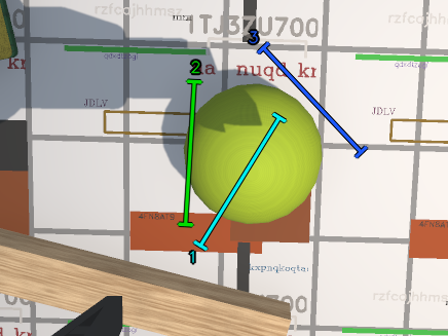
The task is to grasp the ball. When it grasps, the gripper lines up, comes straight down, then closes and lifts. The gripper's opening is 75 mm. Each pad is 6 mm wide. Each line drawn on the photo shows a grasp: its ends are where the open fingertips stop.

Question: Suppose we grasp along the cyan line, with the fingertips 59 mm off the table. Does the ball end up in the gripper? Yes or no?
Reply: No
